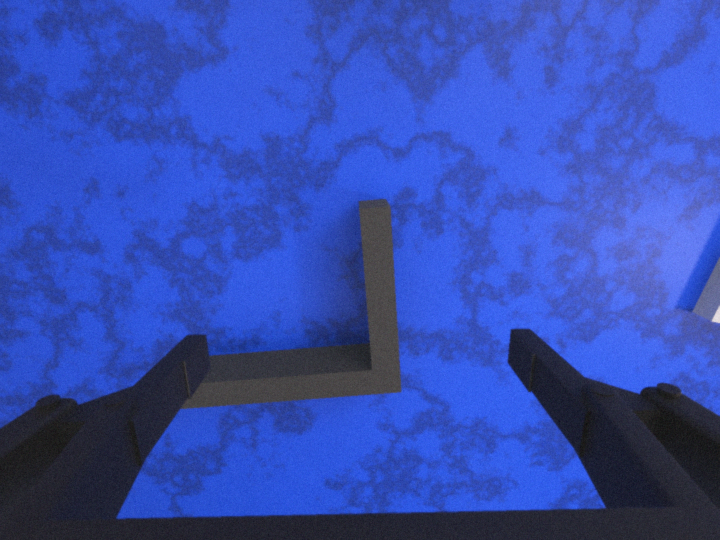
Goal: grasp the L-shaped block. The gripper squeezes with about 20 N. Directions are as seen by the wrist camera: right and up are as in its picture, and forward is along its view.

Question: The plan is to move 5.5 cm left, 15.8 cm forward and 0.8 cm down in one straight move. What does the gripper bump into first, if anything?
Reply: The L-shaped block

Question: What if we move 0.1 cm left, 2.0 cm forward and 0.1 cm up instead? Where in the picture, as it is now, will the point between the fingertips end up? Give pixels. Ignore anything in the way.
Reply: (356, 335)

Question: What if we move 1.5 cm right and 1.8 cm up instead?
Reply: (405, 295)

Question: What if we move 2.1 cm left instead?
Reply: (294, 348)

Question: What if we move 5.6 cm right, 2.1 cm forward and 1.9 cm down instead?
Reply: (507, 387)

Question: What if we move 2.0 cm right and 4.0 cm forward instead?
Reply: (405, 330)

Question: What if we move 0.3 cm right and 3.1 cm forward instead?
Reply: (367, 333)

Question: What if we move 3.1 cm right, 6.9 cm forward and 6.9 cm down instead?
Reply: (421, 460)

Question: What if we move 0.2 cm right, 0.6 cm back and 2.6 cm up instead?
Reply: (364, 270)
